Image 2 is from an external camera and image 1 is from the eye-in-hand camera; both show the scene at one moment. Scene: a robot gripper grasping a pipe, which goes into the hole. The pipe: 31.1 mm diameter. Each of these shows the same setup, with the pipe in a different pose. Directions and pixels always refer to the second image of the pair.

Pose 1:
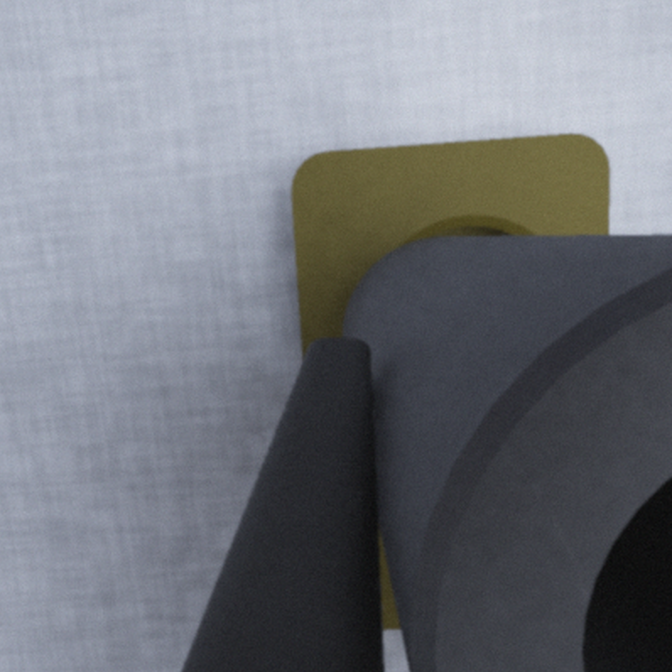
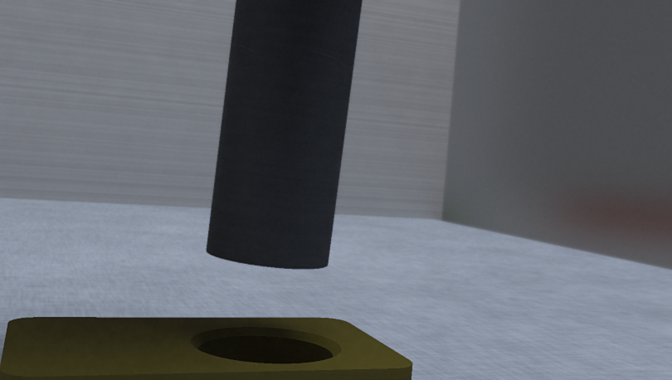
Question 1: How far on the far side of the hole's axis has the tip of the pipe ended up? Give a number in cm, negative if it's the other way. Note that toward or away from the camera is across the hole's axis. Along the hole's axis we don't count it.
0.73
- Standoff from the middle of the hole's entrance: 2.05 cm

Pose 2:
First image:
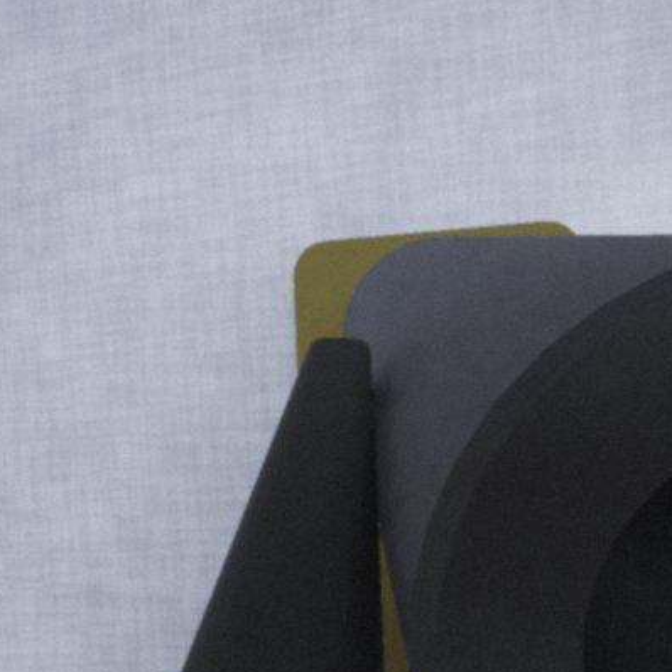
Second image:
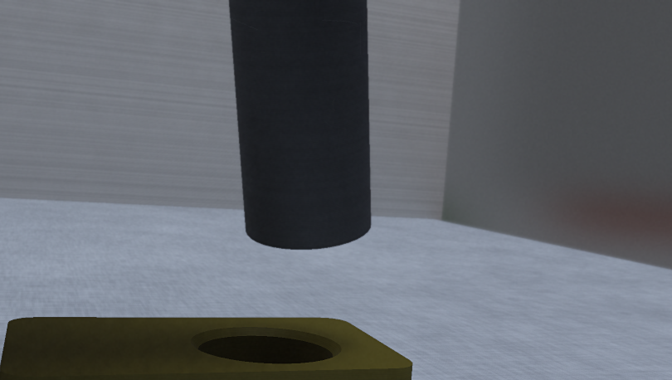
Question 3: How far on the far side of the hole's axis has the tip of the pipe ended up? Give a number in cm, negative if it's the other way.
0.15
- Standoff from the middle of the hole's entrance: 2.99 cm

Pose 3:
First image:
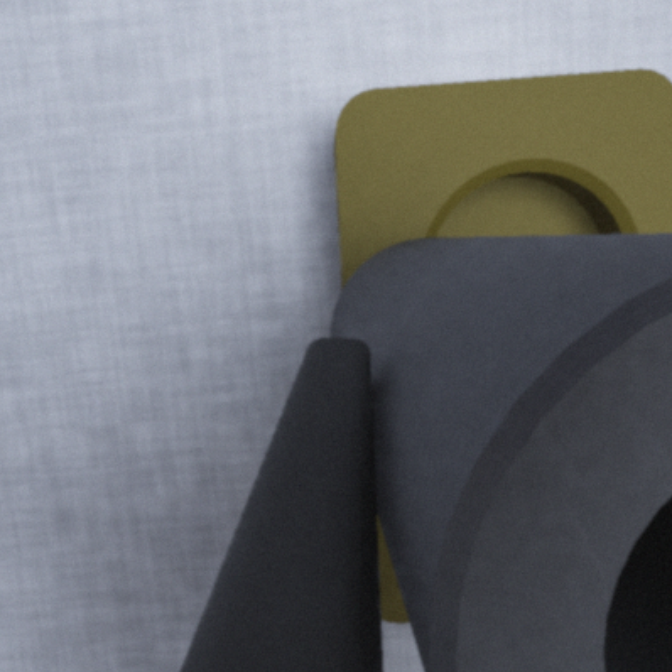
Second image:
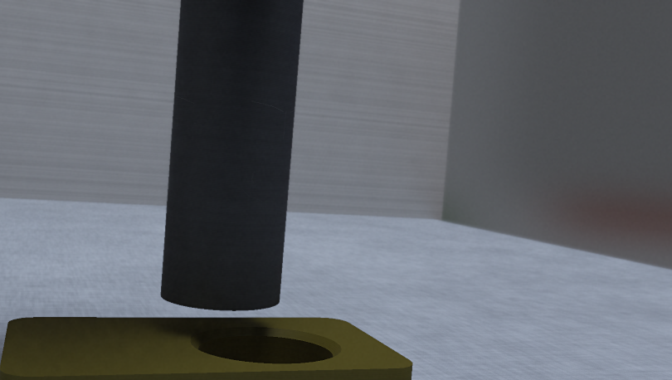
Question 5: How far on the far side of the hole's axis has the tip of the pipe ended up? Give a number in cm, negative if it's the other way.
1.55
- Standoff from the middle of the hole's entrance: 0.80 cm

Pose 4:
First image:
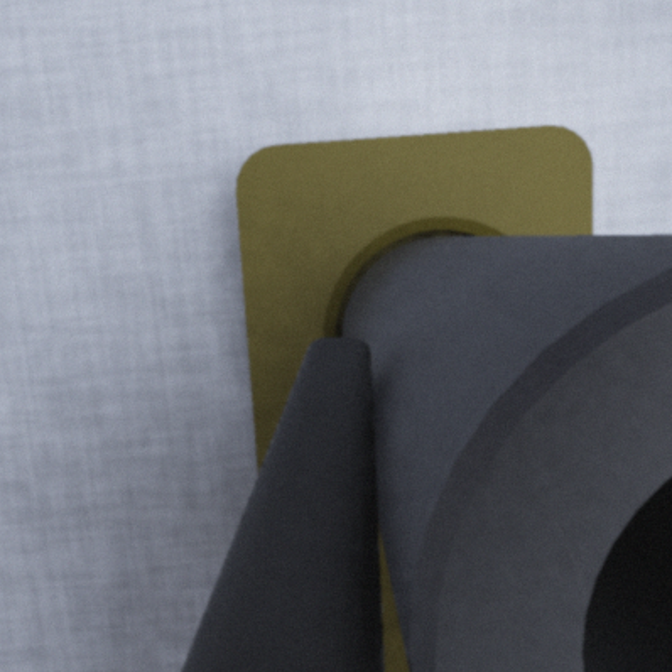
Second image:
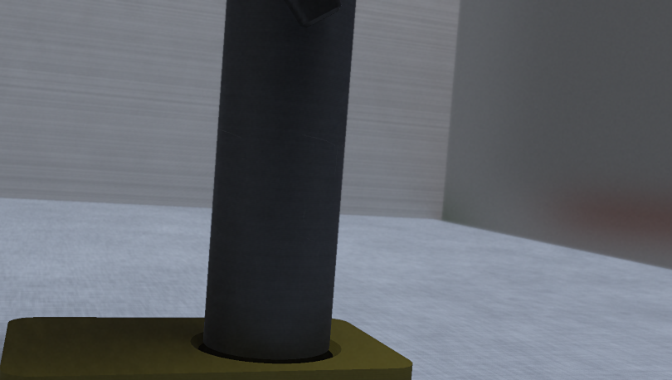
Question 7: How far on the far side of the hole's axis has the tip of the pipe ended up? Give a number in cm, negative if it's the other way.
0.00
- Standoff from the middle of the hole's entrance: 0.01 cm

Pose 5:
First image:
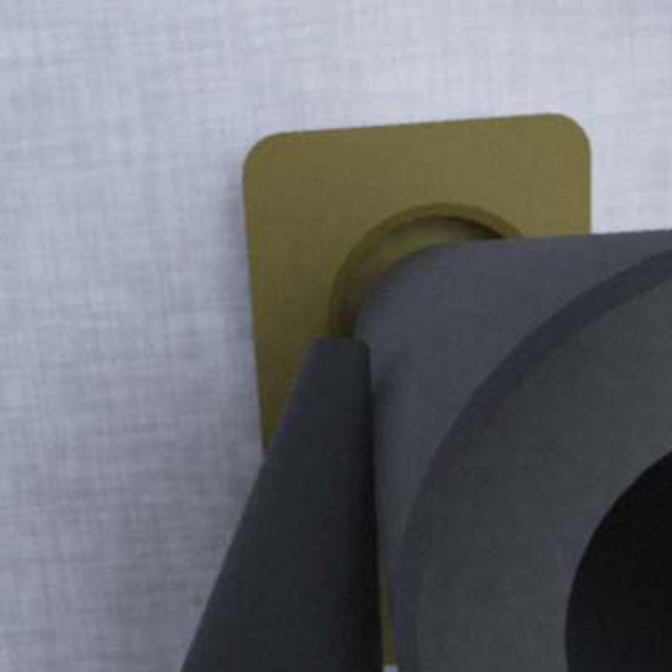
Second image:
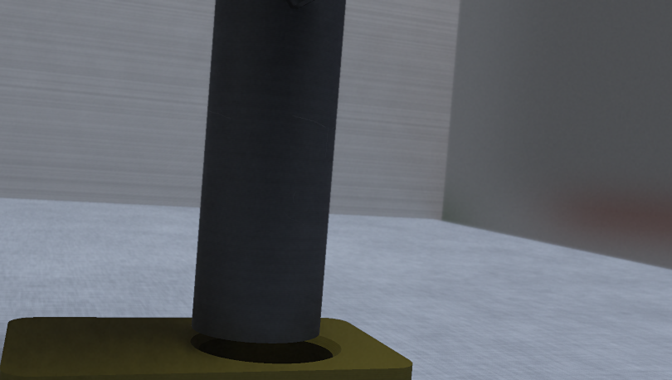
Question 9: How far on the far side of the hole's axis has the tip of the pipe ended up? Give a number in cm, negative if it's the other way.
-0.19
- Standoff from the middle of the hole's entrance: 0.40 cm
